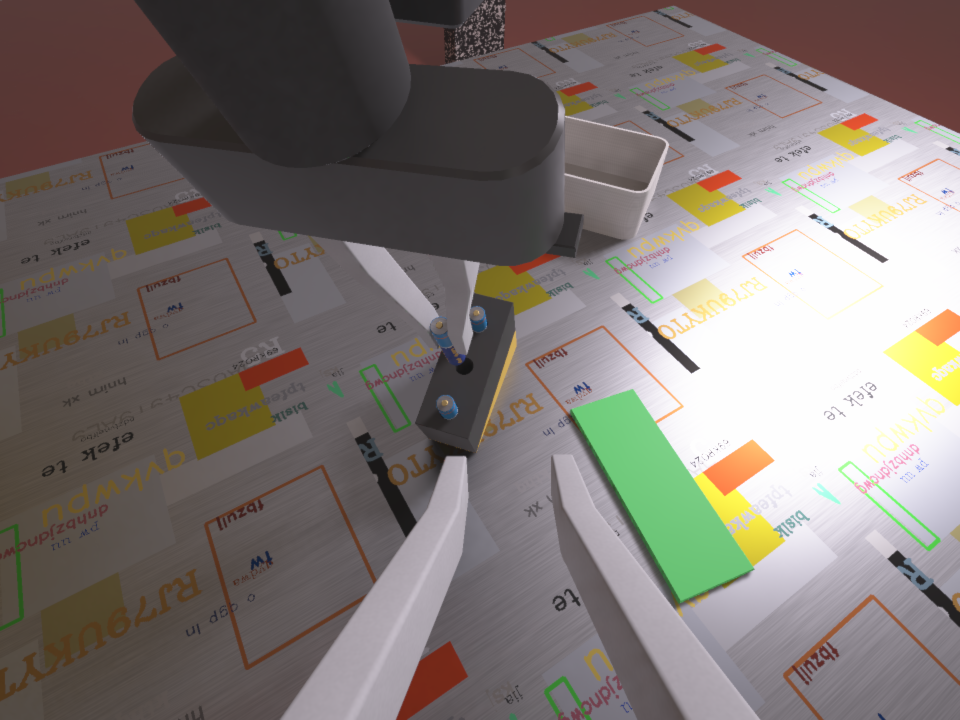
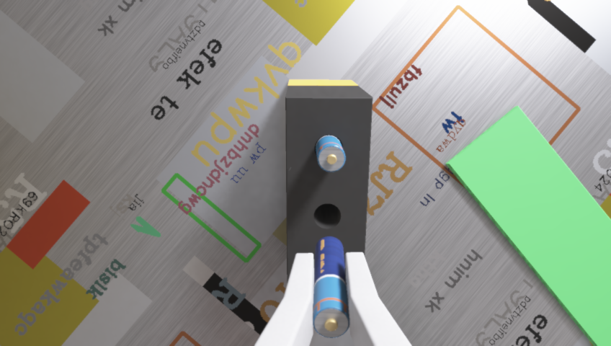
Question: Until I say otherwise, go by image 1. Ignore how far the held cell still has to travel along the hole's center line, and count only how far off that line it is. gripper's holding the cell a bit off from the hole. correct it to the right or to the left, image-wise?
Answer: to the right

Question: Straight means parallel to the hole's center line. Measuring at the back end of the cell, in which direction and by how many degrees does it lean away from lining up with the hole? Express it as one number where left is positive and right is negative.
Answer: +3°

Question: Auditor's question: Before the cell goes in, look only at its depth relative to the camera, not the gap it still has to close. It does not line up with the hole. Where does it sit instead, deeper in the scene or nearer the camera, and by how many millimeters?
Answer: Nearer the camera, 2.2 mm
